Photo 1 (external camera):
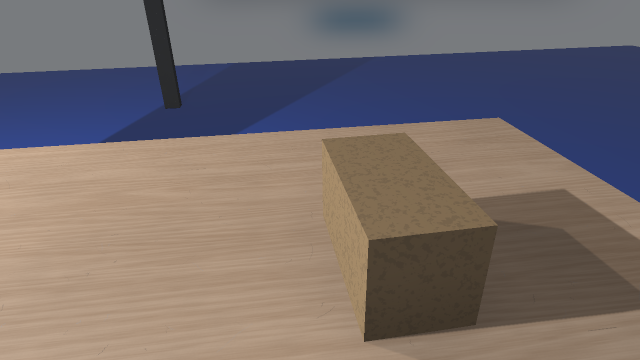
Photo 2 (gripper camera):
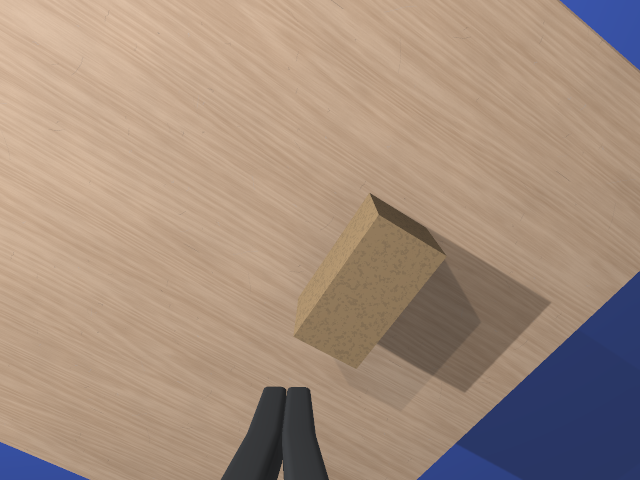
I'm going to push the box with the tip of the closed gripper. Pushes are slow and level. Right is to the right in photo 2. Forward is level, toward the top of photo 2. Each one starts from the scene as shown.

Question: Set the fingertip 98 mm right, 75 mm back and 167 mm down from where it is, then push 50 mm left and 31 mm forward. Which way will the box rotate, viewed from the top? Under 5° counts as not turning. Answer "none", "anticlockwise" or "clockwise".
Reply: none

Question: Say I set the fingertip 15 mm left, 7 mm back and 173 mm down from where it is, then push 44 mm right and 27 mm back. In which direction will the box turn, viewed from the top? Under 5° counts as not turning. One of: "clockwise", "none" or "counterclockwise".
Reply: none

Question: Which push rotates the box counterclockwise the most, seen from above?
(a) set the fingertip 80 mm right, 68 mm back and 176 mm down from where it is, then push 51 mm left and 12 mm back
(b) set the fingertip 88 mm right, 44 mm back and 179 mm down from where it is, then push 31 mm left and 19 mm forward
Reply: (b)

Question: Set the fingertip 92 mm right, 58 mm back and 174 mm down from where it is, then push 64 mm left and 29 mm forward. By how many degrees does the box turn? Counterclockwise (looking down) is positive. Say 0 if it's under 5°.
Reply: 30

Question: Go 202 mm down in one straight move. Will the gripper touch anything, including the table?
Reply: Yes

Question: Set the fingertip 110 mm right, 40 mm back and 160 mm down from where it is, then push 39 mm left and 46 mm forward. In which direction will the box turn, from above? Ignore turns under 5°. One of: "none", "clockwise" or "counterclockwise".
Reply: counterclockwise

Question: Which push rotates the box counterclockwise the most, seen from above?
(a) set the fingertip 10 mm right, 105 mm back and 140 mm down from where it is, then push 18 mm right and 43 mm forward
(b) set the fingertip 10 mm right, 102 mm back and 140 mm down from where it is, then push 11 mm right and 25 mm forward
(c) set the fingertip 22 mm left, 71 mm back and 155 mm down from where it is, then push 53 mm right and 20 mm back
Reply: (c)
